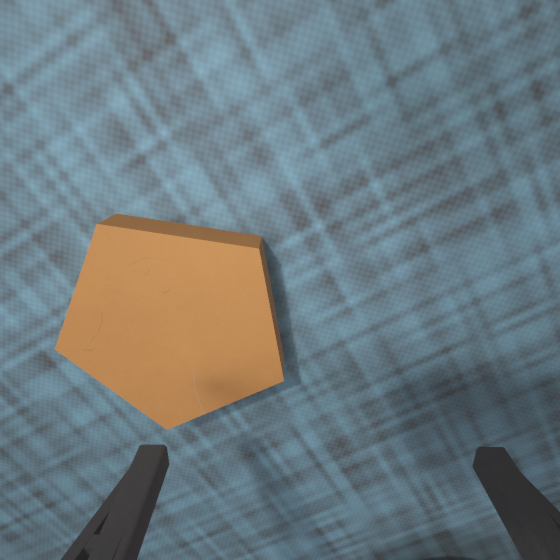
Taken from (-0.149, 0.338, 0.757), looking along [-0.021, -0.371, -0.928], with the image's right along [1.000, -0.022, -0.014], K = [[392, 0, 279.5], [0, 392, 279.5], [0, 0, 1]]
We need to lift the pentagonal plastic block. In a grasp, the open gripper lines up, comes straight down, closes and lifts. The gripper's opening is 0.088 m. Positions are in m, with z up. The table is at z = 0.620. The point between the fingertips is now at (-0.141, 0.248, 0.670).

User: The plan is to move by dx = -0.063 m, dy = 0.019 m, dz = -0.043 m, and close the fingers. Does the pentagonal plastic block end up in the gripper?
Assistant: No

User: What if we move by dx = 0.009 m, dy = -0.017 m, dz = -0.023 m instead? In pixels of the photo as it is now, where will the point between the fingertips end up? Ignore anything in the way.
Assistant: (337, 440)

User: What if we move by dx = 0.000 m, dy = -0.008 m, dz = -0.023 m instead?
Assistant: (314, 421)
